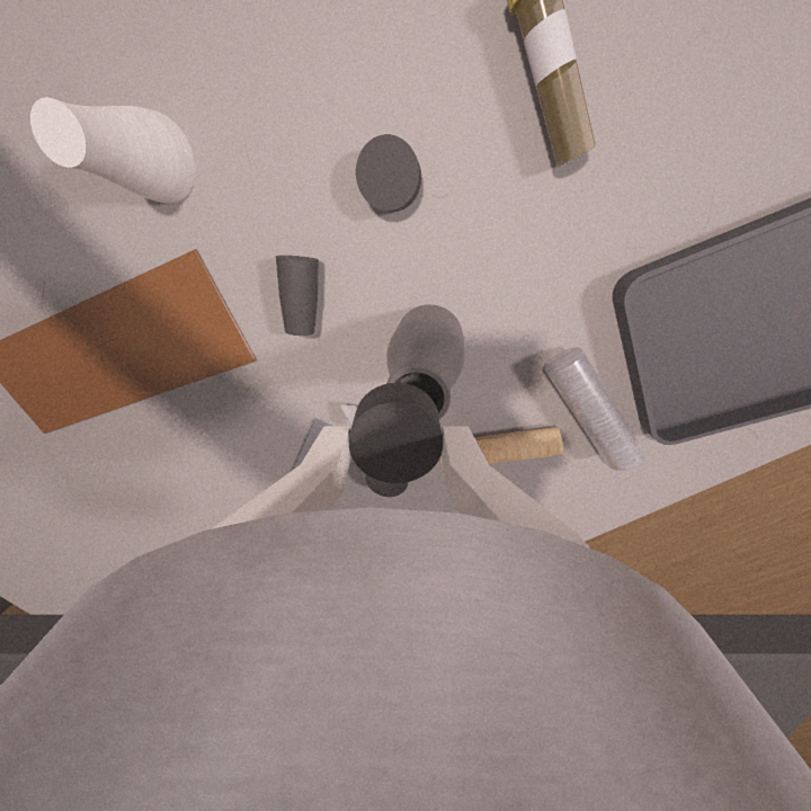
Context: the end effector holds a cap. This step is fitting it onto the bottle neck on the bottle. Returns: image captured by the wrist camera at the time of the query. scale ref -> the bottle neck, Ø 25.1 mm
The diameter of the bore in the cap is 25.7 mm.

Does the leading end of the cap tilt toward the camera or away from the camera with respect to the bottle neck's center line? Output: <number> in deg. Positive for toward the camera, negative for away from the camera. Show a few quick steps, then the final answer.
If it were straight, the cap would be seen about 30° from end-on
It's seen about 28° from end-on
Its back end leans 30 - 28 = 2° toward the camera, so its leading end points away from the camera
Final answer: -2
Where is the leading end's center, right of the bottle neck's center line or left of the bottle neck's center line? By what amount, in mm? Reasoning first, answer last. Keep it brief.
Leading end at [396, 421], bottle neck at [416, 398]
Gap along the axis ≈ 12.8 mm
Pushed straight on, it lands at [401, 405]
Its miss has a component of 13.1 px left
Scale that way ≈ 2.67 px/mm
Offset = 13.1 / 2.67 = 4.9 mm
Final answer: 4.9 mm left
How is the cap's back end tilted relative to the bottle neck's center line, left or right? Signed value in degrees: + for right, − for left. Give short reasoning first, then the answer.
Leading end at [396, 421]
10 mm back along its center line: [396, 436]
If it were straight, that would be at [392, 436]
The difference has a component of 3.6 px right
At about 3.13 px/mm, that's 3.6 / 3.13 = 1.2 mm
Its back end leans asin(1.2 / 10) = 7° that way, so its leading end points left
Final answer: 7
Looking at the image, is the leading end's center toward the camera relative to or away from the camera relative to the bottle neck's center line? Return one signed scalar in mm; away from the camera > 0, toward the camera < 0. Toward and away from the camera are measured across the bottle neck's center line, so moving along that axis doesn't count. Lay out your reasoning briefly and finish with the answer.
Leading end at [396, 421], bottle neck at [416, 398]
Gap along the axis ≈ 12.8 mm
Pushed straight on, it lands at [401, 405]
Its miss has a component of 10.2 px away from the camera
Scale that way ≈ 2.4 px/mm
Offset = 10.2 / 2.4 = 4.2 mm
Final answer: 4.2
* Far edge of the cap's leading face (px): [388, 455]
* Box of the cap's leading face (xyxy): [354, 382, 438, 456]
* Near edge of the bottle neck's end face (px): [424, 368]
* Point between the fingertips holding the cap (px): [396, 440]
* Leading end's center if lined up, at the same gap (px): [413, 414]
